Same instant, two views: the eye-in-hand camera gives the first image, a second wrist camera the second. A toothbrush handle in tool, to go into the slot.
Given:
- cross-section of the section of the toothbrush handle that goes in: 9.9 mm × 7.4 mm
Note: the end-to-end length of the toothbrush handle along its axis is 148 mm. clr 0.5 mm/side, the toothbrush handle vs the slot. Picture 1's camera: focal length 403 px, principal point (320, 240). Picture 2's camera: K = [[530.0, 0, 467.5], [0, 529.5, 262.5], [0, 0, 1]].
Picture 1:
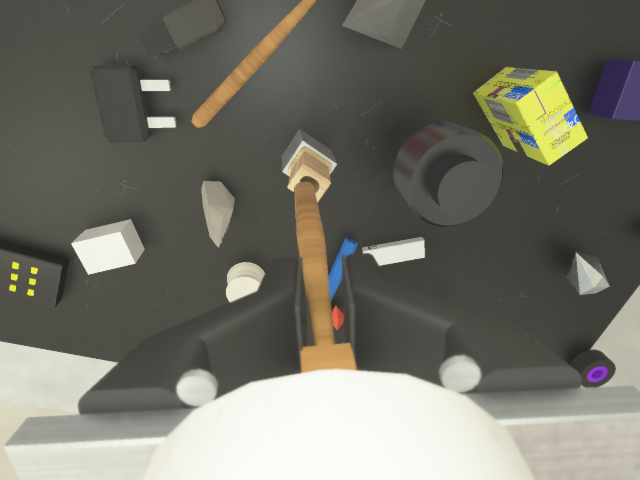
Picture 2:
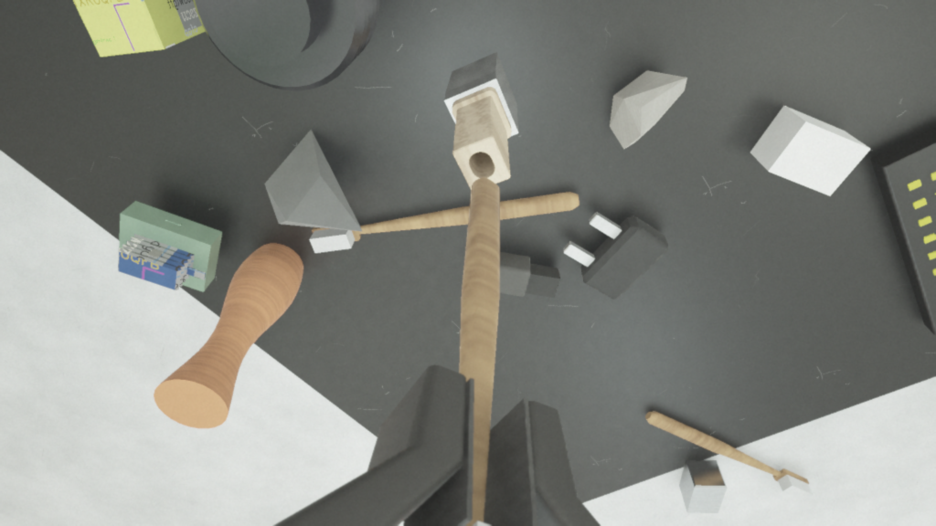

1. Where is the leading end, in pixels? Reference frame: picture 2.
(486, 184)
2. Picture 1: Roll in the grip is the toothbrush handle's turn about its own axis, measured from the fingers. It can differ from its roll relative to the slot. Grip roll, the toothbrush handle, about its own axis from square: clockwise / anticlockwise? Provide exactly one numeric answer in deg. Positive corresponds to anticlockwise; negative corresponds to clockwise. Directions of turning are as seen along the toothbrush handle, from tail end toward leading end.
0
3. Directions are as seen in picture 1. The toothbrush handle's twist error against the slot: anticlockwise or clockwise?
The twist error is anticlockwise.
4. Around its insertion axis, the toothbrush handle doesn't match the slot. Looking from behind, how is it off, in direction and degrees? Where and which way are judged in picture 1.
Counter-clockwise by 37°
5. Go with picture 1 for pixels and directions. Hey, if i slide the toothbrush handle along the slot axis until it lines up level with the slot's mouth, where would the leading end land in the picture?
(304, 182)
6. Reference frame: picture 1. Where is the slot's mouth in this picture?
(309, 185)
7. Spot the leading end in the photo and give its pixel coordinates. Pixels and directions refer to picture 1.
(303, 186)
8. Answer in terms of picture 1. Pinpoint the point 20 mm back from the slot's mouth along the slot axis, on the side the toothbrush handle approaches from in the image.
(309, 196)
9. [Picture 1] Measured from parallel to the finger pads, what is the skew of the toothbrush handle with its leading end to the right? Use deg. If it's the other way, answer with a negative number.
-3
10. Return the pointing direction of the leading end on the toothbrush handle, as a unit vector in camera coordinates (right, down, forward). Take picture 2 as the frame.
[0.05, -0.59, 0.81]
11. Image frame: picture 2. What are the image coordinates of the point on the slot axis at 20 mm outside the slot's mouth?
(481, 195)
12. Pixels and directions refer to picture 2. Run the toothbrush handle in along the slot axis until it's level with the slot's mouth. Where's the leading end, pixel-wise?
(485, 171)
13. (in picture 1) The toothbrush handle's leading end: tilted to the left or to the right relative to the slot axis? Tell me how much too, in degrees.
3° left
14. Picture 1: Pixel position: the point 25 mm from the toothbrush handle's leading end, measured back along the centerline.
(306, 203)
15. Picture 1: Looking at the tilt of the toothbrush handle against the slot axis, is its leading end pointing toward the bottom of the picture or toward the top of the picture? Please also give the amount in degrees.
2° up
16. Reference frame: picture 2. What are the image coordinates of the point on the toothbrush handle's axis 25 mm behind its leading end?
(484, 222)
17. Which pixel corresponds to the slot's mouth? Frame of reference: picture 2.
(482, 165)
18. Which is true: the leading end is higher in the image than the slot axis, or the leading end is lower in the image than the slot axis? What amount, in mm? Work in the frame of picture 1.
1.4 mm higher
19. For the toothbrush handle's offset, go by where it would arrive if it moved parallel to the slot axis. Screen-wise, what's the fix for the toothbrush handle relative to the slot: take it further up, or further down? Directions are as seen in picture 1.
Take it further down on the screen.
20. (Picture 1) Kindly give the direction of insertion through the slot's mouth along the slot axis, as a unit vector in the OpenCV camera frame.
[-0.02, -0.38, 0.92]
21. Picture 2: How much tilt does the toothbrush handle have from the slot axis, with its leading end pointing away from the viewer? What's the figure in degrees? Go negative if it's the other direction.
4
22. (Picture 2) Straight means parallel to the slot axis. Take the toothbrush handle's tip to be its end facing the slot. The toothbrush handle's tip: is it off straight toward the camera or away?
Away, by 4°.
